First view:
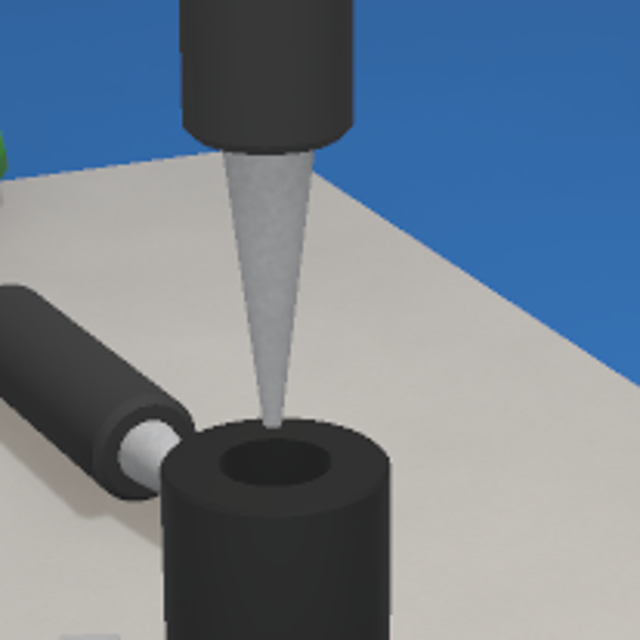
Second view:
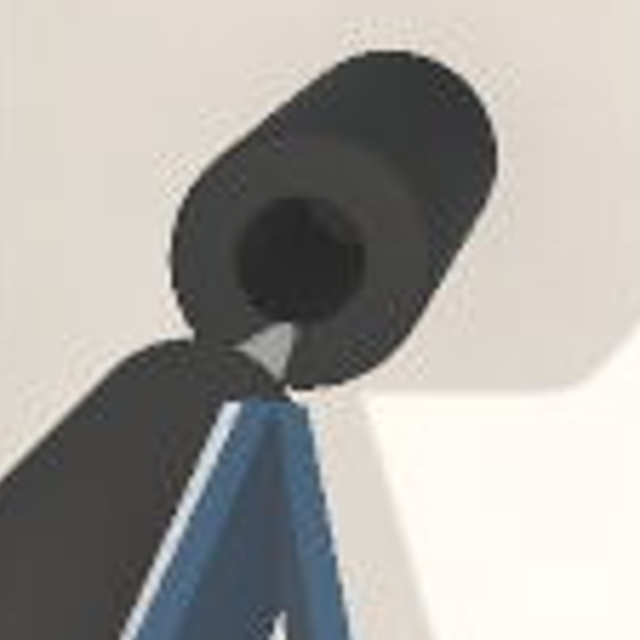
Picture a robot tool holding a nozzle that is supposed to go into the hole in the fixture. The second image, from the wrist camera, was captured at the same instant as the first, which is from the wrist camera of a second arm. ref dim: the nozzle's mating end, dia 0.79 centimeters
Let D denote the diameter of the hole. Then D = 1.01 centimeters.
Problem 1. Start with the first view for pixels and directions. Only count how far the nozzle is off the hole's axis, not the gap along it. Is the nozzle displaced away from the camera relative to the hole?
No
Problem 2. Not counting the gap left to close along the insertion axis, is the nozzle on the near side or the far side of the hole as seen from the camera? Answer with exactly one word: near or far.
near
